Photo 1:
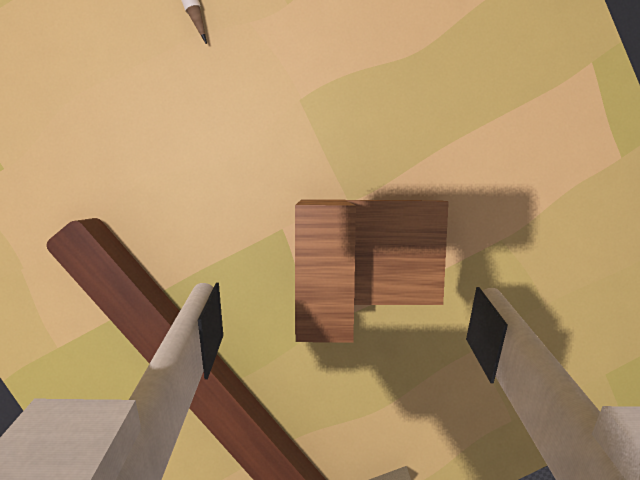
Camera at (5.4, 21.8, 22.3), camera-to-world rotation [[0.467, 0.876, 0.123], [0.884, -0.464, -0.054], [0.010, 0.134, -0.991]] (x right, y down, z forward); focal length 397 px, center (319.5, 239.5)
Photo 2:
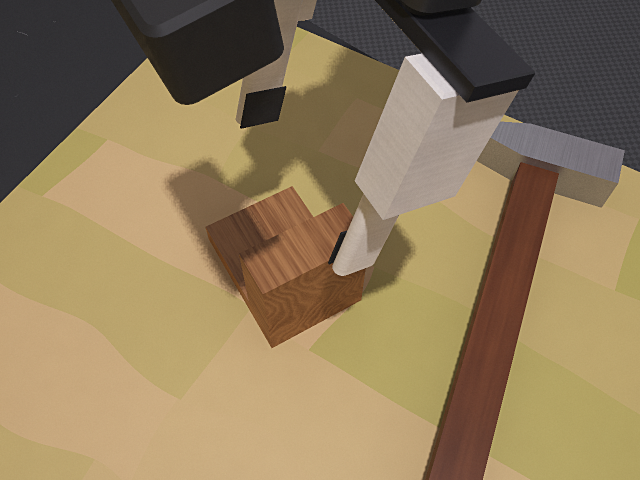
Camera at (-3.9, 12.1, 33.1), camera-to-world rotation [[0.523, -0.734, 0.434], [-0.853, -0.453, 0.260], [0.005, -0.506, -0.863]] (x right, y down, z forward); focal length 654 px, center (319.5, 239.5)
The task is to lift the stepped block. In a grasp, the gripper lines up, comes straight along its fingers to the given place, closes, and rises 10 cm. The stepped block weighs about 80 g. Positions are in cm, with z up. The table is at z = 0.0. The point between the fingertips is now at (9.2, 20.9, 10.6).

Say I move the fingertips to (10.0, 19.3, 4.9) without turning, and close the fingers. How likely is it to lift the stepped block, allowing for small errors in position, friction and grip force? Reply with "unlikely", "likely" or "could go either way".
likely

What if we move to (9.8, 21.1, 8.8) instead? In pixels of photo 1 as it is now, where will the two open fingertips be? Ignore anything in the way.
(246, 307) and (462, 311)

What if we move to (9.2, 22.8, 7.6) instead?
(285, 261) and (486, 265)

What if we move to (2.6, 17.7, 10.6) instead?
(9, 164) and (274, 169)

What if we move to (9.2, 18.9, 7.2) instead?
(199, 305) and (392, 308)

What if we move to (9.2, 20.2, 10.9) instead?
(199, 322) and (453, 326)

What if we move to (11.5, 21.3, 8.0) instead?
(279, 336) and (479, 339)

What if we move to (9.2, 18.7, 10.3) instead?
(162, 338) and (402, 342)

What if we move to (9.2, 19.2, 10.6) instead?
(171, 335) and (419, 339)
